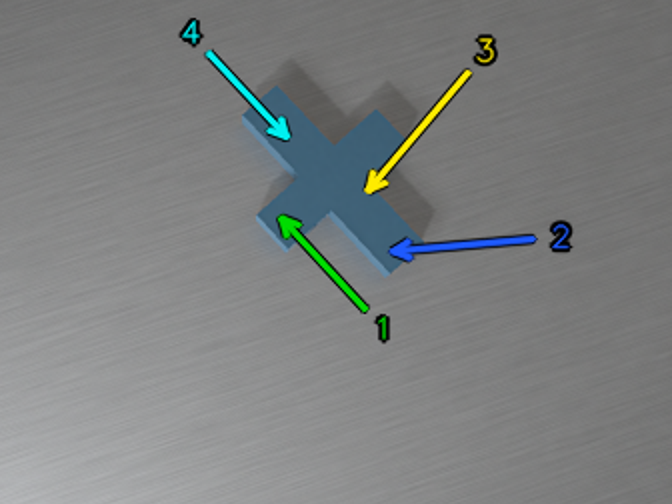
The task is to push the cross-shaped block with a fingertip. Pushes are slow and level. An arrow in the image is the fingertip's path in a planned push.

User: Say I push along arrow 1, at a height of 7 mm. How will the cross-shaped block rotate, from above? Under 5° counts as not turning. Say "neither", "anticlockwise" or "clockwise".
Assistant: clockwise
